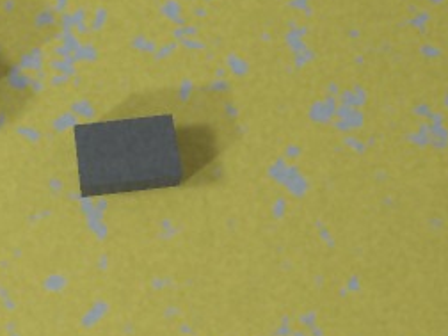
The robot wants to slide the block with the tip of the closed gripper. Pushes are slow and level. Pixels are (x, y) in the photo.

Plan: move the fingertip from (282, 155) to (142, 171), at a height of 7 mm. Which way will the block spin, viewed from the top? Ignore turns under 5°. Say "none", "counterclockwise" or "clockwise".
clockwise
